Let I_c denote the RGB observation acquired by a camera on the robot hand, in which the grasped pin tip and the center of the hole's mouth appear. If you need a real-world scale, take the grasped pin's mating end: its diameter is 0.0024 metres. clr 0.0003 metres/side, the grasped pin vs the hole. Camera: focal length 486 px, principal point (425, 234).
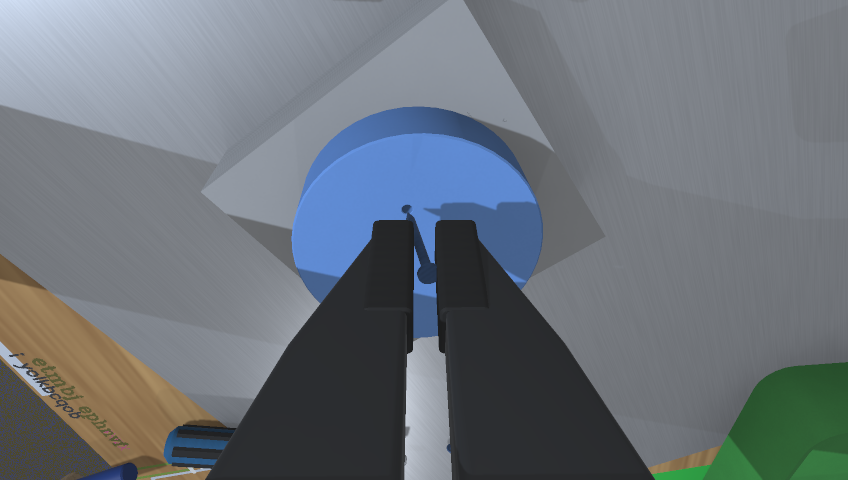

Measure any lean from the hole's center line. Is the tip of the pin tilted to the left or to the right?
The tip is tilted to the left.

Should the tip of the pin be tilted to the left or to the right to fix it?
The tip should be tilted to the right.

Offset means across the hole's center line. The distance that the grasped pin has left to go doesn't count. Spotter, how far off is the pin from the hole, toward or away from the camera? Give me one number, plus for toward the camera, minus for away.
+2 mm

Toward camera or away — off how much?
2 mm toward the camera.
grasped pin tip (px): (407, 212)
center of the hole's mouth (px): (407, 209)
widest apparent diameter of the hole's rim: 11 px
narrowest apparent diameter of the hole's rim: 9 px
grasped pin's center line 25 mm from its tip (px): (427, 268)
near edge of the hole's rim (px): (407, 205)
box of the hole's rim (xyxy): [402, 205, 412, 214]
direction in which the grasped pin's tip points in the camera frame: [-0.20, -0.54, 0.82]
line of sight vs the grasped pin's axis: 32.2 deg
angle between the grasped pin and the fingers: 11.1 deg
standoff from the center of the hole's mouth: 5 mm
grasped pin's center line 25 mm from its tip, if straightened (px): (412, 271)
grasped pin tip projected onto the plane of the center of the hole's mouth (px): (407, 204)
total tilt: 8.0 deg
